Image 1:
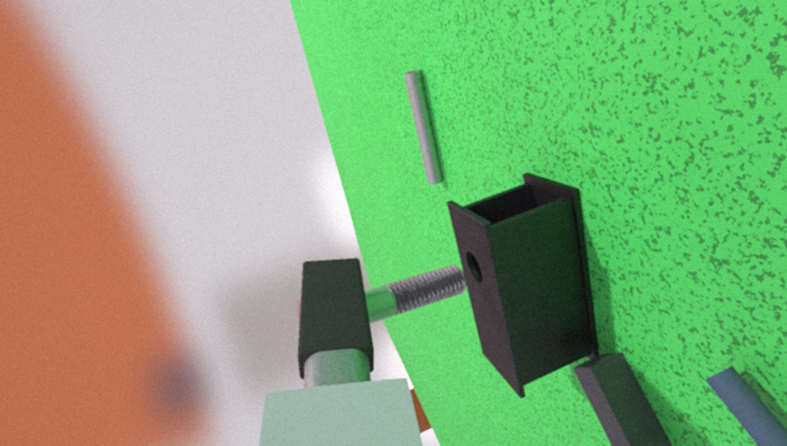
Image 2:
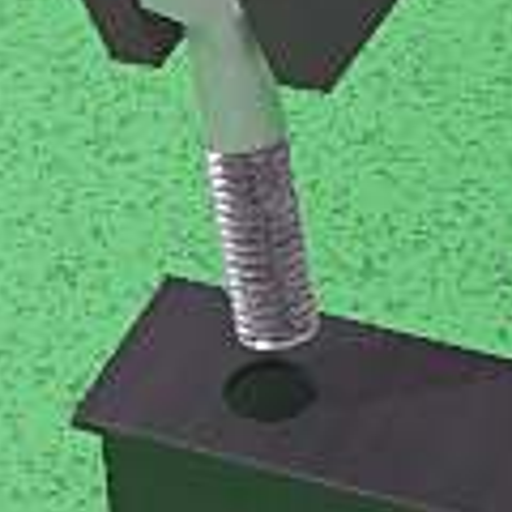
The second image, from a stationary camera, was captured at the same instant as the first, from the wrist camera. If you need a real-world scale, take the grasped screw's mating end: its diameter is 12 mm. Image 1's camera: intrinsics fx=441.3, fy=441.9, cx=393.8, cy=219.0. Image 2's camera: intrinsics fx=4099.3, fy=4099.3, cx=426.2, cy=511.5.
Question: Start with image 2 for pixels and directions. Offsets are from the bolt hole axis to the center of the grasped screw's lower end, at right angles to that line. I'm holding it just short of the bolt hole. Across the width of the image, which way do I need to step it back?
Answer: To the left.
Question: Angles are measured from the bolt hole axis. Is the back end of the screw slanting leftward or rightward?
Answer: It slants leftward.
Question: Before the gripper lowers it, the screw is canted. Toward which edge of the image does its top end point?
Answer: Left
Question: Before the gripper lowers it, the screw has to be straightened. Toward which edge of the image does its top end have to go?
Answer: Right
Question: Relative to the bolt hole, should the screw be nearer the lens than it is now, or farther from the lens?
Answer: Nearer
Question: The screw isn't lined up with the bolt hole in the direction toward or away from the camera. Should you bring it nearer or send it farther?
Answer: Nearer
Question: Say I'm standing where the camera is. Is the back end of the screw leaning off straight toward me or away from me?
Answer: Away
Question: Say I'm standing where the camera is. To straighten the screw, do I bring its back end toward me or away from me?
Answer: Toward
